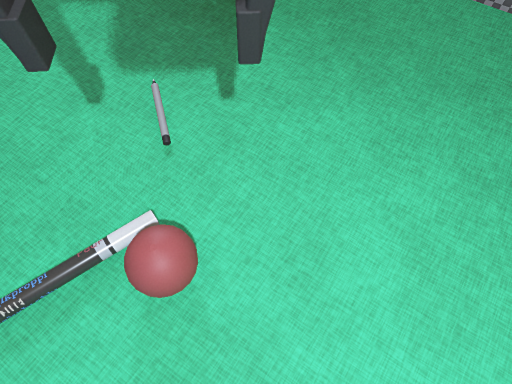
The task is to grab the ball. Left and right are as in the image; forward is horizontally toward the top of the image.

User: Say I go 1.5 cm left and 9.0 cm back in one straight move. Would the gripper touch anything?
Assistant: No.
